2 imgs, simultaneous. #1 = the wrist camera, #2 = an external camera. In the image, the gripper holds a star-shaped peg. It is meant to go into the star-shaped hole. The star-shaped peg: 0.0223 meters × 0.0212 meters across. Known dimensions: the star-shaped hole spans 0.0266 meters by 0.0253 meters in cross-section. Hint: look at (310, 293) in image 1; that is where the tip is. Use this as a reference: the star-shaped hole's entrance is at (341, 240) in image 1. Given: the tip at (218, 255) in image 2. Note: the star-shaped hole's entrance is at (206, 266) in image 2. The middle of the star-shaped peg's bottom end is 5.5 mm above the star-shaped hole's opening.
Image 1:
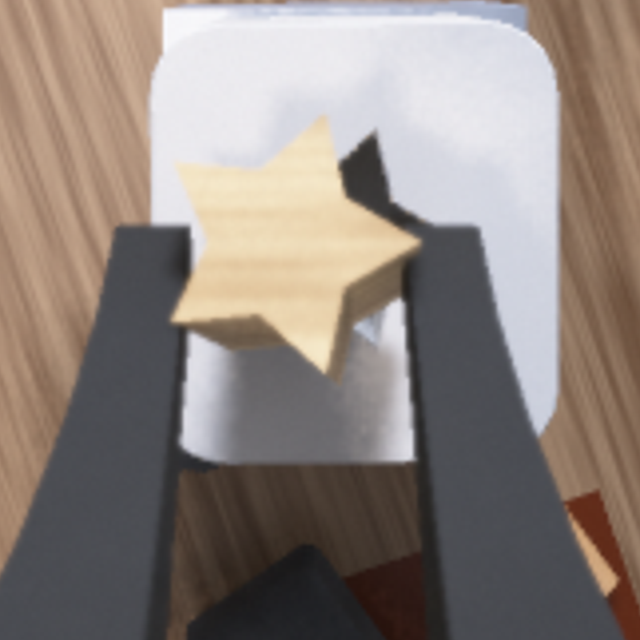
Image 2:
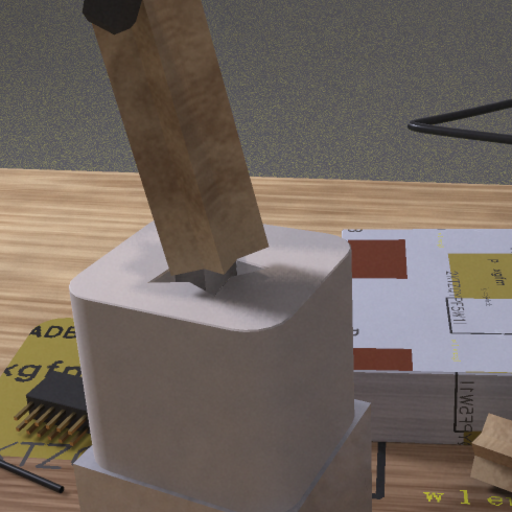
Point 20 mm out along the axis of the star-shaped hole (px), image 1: (344, 262)
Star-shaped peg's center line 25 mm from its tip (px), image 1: (303, 280)
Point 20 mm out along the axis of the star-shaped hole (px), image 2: (199, 186)
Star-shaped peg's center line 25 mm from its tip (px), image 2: (187, 150)
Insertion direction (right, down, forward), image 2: [0.08, 0.91, 0.40]
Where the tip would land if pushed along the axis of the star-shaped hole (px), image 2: (220, 277)
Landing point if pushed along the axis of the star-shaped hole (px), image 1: (310, 287)
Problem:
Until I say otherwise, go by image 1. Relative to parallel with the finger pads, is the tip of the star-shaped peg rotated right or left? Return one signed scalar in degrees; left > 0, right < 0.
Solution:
-2
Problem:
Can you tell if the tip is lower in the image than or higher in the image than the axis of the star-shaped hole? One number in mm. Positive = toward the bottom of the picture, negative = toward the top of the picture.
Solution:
6
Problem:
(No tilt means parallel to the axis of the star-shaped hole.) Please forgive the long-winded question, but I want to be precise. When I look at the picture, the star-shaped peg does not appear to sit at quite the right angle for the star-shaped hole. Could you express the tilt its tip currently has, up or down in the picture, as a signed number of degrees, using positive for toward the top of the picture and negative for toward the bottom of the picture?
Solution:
-12°
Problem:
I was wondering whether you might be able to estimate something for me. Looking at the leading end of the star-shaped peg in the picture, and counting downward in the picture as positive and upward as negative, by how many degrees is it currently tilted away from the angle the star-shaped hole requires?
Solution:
+12°
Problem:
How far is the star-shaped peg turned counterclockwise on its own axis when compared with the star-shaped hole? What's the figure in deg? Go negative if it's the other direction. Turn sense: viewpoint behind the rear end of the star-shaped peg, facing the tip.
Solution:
-1
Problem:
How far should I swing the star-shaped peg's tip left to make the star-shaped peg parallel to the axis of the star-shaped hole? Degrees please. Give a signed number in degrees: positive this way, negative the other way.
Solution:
2
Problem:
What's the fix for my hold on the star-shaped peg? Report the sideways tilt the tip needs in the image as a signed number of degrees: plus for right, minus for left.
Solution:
-2°
